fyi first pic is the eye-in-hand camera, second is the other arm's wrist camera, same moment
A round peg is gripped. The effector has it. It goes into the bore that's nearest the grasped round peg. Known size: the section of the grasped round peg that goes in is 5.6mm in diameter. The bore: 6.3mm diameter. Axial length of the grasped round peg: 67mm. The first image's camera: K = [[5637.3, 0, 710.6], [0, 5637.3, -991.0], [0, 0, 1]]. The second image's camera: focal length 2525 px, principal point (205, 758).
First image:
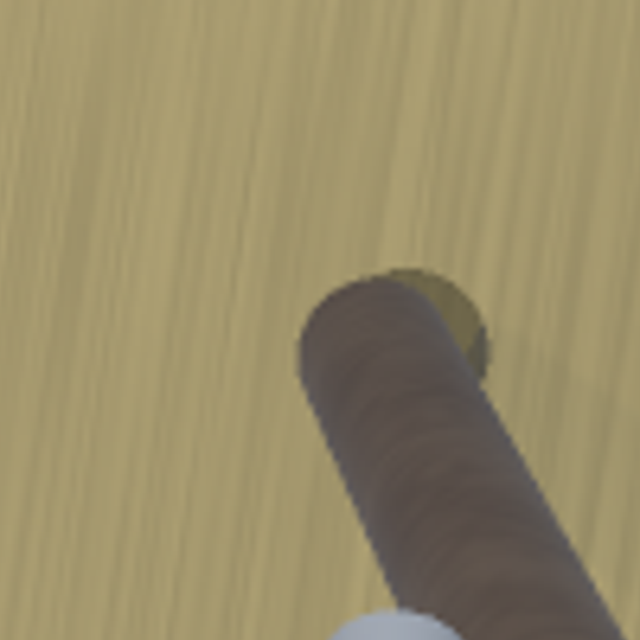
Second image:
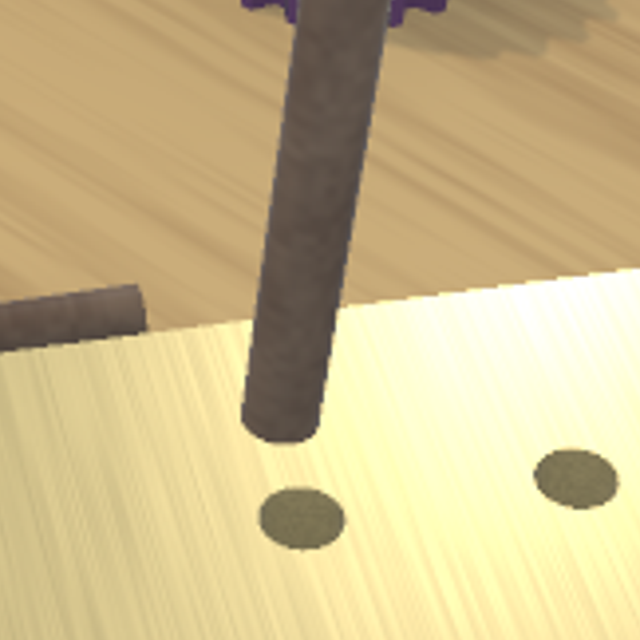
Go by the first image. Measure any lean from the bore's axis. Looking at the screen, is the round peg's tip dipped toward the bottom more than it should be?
Yes

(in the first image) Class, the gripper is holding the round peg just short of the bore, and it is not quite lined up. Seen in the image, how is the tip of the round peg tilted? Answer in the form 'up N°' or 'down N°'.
down 2°

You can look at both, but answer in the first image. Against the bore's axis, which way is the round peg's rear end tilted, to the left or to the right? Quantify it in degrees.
Right, 5°

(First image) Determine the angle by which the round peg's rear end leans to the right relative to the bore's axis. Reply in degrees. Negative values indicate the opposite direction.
+5

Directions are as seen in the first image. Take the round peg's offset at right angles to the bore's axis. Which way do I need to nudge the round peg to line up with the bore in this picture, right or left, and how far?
Right, 1.3 mm

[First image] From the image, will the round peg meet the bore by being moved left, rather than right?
No

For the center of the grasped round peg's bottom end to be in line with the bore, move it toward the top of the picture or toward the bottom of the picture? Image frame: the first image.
Down

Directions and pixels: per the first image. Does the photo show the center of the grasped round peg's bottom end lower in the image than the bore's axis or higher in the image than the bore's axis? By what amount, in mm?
Higher, 2.1 mm
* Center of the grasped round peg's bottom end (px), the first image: (374, 355)
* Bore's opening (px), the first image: (405, 352)
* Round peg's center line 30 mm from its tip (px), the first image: (478, 566)
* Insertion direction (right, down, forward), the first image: [-0.08, -0.02, 1.00]
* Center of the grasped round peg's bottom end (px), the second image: (279, 418)
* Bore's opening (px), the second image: (301, 518)
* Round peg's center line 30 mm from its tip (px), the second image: (338, 41)
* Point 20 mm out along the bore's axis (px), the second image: (320, 306)
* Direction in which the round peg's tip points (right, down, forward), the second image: [-0.10, 0.67, 0.74]
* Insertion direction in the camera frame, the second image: [-0.03, 0.62, 0.78]
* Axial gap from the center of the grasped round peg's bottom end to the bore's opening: 8.4 mm
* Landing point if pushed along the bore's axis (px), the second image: (273, 503)
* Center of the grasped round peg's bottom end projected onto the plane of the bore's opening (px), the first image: (369, 298)
